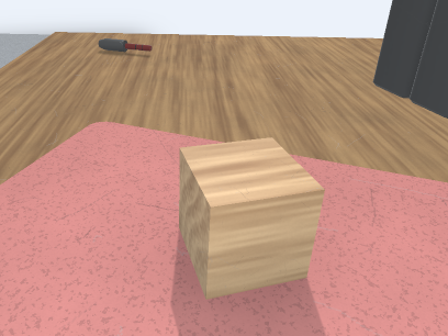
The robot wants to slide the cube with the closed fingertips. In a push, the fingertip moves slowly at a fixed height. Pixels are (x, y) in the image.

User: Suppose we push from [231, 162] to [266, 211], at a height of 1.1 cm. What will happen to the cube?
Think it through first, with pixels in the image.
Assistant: In the image, it goes mostly down.
The center of mass is at [241, 211]. Projected to the push's height, it's at [240, 228].
The push's line passes right of the center of mass.
Pushing down, right of the center of mass, turns it clockwise.
Answer: It slides, and turns clockwise by about 25° (seen from above).
